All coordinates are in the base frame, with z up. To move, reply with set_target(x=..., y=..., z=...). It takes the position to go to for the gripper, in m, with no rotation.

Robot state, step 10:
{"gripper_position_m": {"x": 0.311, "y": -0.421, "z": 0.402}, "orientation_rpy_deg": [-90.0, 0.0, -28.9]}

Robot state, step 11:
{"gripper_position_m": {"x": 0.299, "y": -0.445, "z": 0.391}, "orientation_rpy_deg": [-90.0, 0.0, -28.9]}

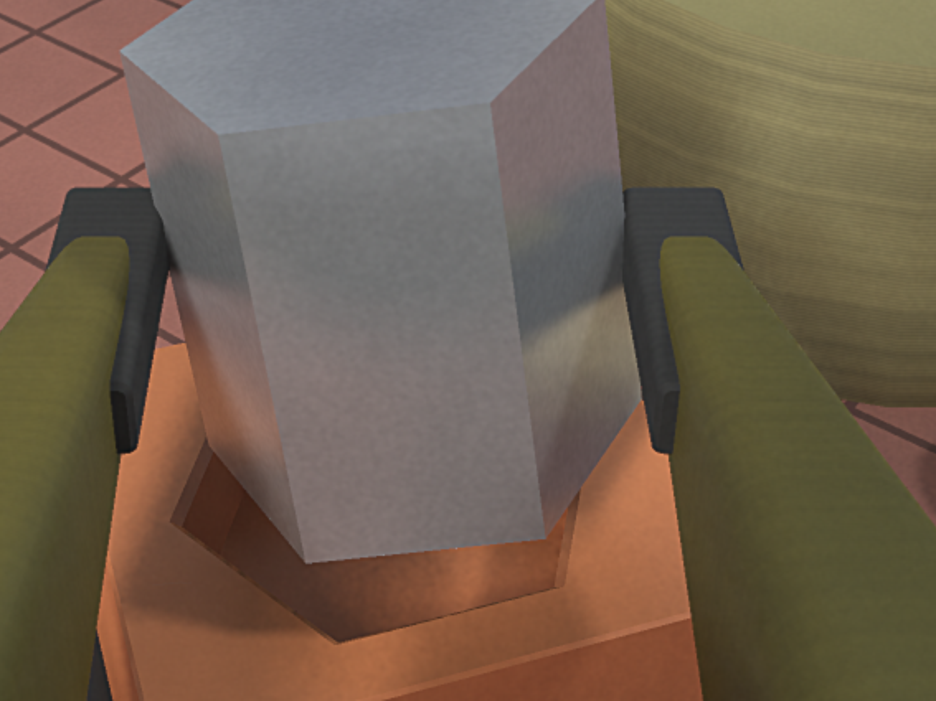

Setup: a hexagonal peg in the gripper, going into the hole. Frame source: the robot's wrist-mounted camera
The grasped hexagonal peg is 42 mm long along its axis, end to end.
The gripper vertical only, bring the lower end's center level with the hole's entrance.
set_target(x=0.299, y=-0.445, z=0.381)
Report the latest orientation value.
[-90.0, 0.0, -28.9]
